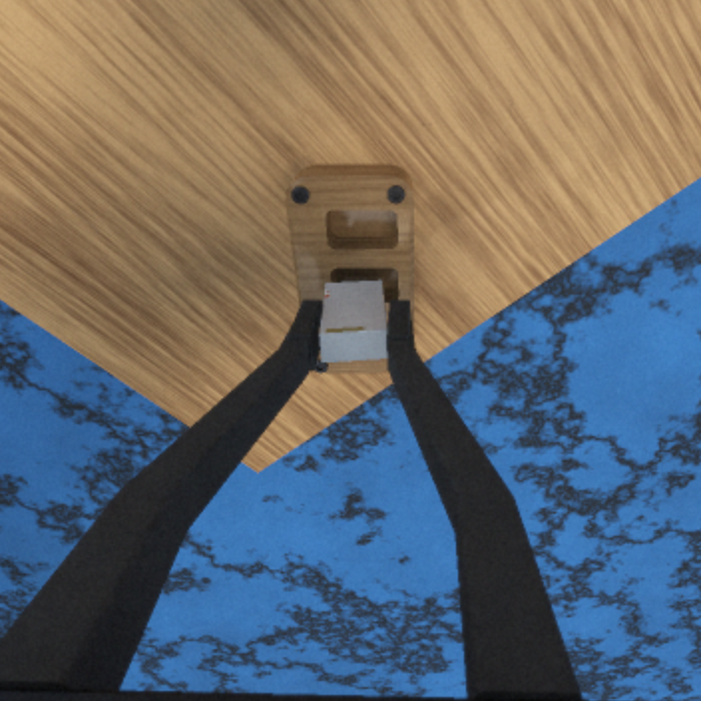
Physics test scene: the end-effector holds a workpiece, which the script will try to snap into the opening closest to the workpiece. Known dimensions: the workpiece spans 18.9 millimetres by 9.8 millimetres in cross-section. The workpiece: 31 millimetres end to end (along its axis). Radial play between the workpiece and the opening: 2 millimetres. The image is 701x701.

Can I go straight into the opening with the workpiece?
No. Swing the workpiece's tail end 5° to the left and 4° away from the viewer, pivoting on its tip. Move the workpiece 2.9 mm to the right and 3.1 mm toward the viewer. Then push it straight in.
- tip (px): x=354, y=294
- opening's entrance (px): x=365, y=285
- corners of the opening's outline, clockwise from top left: x=329, y=268, x=398, y=267, x=399, y=302, x=333, y=303
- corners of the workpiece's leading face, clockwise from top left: x=325, y=282, x=382, y=279, x=383, y=304, x=327, y=308
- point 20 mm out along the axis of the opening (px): x=359, y=319
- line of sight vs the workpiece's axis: 29°
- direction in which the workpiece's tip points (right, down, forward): [-0.10, -0.40, 0.91]
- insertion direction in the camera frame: [0.00, -0.44, 0.90]
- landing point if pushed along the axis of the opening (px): x=355, y=292
